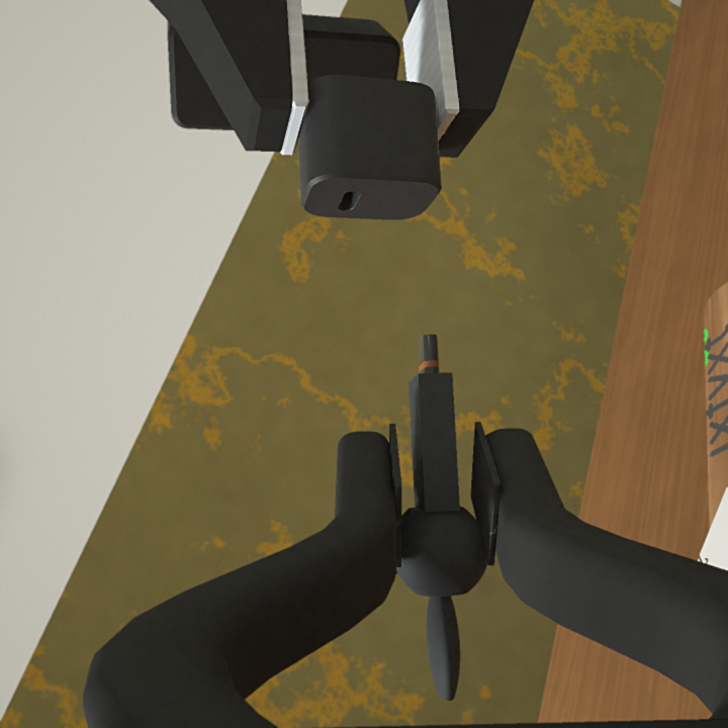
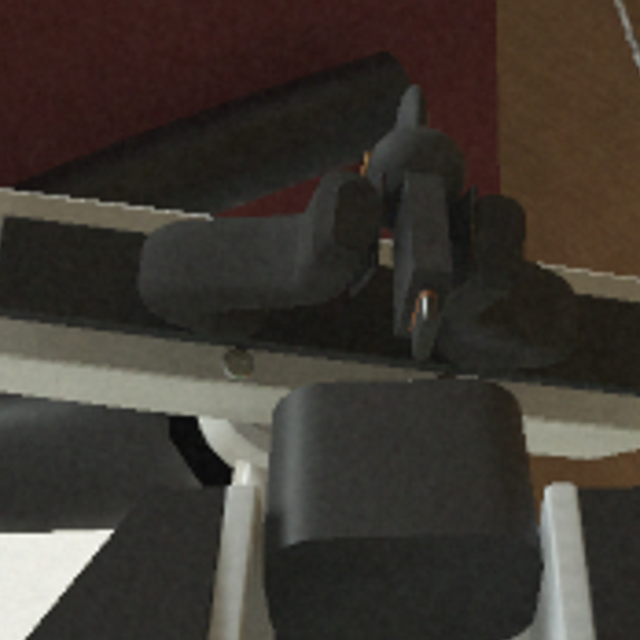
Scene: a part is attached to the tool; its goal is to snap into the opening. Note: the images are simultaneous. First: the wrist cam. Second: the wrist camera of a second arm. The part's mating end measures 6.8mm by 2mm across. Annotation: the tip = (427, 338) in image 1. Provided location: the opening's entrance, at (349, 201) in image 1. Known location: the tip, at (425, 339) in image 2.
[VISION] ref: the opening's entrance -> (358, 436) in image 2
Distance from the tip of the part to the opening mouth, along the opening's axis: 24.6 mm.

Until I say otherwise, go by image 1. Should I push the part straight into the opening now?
Not yet. Swing the part's back end 3 degrees towards the camera, pivoting on its tip. Twist it 10 degrees clockwise, as seen from its back end. Shift the part 10 mm left and 10 mm away from the camera. Then slide it straight in.
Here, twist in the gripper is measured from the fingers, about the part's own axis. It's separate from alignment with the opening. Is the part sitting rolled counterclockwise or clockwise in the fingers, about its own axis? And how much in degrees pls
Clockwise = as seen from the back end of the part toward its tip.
clockwise, 3 degrees
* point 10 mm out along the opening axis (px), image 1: (352, 262)
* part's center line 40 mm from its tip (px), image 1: (443, 645)
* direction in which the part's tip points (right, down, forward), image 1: [-0.04, -0.99, 0.13]
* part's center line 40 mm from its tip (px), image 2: (411, 127)
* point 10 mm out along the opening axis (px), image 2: (357, 354)
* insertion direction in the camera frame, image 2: [0.03, 0.68, -0.73]
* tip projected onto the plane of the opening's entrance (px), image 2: (438, 520)
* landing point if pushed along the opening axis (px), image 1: (416, 169)
